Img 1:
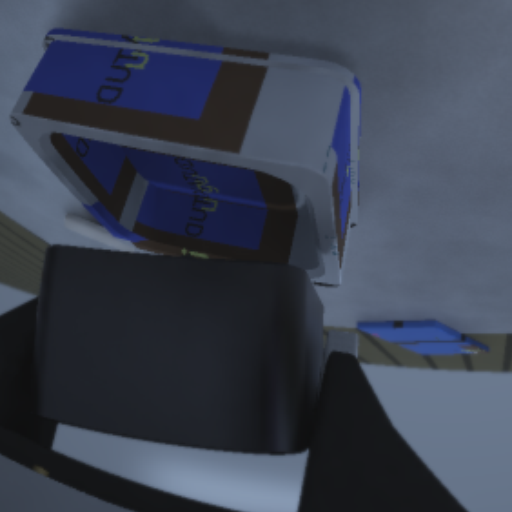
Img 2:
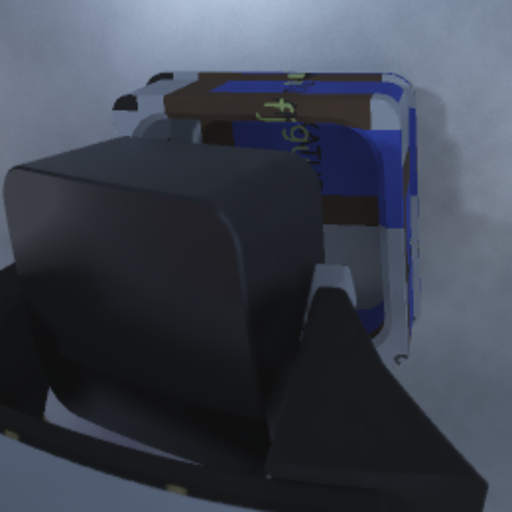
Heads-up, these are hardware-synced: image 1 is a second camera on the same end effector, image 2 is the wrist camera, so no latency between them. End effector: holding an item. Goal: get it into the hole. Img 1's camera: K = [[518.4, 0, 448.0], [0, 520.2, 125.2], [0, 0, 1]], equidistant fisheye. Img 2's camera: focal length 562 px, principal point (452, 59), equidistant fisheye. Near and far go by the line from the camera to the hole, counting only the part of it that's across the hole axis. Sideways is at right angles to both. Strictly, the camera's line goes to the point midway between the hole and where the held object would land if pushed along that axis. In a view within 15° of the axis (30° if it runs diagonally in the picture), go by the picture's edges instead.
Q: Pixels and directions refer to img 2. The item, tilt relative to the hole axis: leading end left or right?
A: Right
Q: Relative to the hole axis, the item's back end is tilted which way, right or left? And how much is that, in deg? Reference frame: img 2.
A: Left, 10 deg
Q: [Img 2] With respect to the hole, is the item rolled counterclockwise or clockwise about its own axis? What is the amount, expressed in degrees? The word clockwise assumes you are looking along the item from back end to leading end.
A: 0 deg
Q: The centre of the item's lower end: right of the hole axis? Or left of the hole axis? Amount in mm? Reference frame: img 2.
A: Left, 6 mm
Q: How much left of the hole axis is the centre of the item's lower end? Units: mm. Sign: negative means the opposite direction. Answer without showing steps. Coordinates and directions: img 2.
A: +6
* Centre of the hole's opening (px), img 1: (189, 220)
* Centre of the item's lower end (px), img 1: (198, 284)
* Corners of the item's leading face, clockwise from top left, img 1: (36, 241), (300, 262), (323, 307), (138, 295)
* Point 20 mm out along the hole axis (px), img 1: (169, 296)
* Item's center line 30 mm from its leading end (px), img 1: (192, 409)
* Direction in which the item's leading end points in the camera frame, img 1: [-0.05, -0.88, 0.47]
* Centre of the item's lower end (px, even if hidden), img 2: (211, 265)
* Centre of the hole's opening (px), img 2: (255, 243)
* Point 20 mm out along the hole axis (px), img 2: (228, 283)
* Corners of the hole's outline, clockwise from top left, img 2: (130, 118), (374, 126), (386, 351), (171, 328)
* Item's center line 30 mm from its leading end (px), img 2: (134, 321)
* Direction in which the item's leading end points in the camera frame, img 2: [0.14, -0.06, 0.99]
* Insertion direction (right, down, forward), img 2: [0.00, -0.16, 0.99]
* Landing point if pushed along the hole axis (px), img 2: (233, 236)
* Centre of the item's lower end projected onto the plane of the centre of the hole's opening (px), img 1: (212, 227)
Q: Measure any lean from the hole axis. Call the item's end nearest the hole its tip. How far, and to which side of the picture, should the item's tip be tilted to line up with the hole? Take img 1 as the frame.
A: 9° to the right
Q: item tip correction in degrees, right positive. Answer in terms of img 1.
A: 9
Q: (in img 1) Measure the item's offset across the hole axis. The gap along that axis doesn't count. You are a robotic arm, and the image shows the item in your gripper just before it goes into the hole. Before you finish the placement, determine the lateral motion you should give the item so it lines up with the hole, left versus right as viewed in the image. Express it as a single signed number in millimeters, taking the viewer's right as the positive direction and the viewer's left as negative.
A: -6 mm
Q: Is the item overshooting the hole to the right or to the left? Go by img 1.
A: right
